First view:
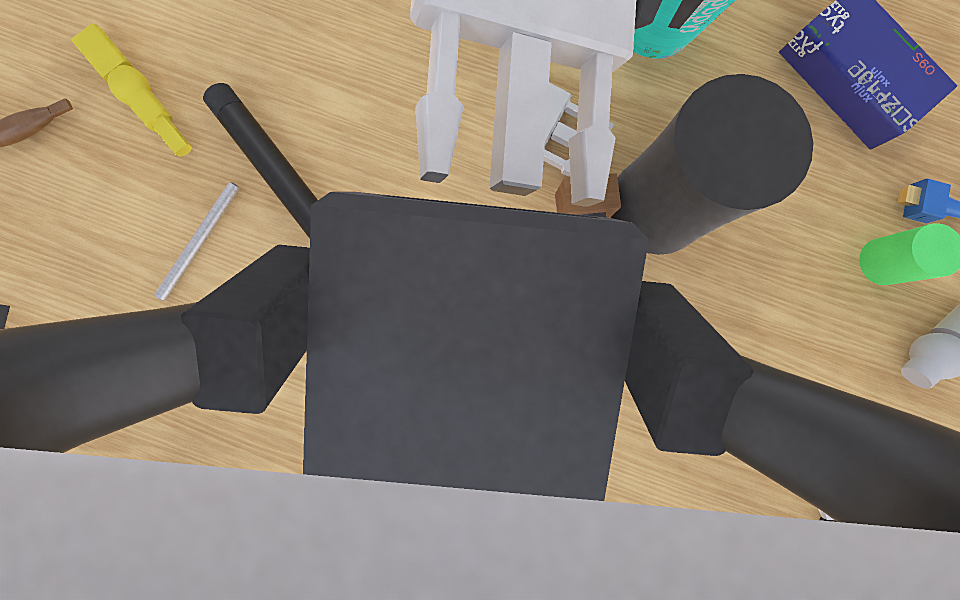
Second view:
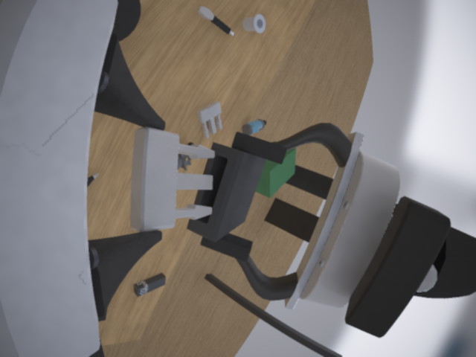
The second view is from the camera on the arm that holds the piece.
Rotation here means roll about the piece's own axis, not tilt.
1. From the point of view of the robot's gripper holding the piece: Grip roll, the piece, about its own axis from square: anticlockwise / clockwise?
Clockwise
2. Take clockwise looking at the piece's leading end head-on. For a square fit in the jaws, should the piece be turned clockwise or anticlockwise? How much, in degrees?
3° clockwise
